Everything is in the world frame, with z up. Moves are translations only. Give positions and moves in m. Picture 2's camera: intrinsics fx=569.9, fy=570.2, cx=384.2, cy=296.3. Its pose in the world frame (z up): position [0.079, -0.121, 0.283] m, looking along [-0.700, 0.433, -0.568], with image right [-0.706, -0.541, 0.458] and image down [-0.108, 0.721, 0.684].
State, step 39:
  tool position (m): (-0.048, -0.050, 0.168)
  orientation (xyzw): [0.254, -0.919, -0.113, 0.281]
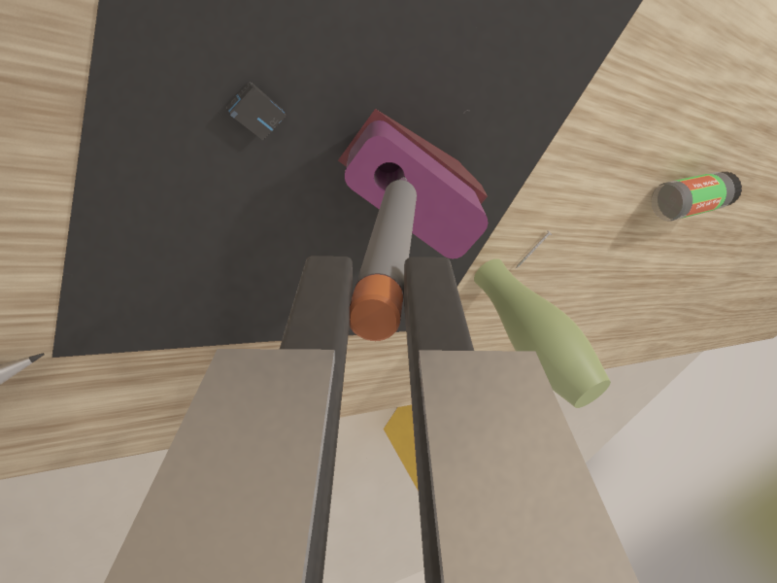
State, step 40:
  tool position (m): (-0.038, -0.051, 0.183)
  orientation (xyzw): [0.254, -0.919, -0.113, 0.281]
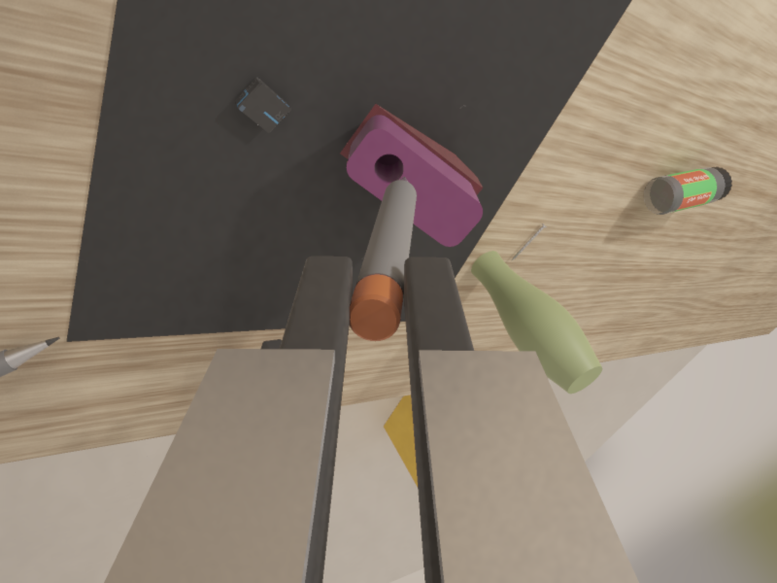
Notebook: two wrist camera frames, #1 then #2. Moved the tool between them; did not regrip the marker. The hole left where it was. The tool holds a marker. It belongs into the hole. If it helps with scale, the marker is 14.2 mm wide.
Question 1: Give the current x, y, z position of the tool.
(-0.038, -0.051, 0.183)
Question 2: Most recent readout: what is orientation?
[0.254, -0.919, -0.113, 0.281]
